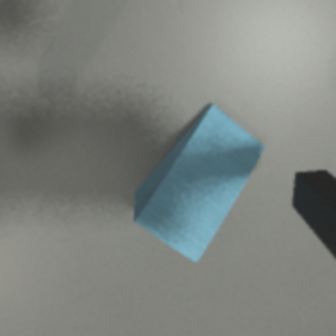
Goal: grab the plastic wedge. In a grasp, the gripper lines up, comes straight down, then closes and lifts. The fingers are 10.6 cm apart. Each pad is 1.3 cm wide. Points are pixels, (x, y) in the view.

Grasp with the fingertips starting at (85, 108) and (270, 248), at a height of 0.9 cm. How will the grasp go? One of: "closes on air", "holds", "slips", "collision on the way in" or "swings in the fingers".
holds
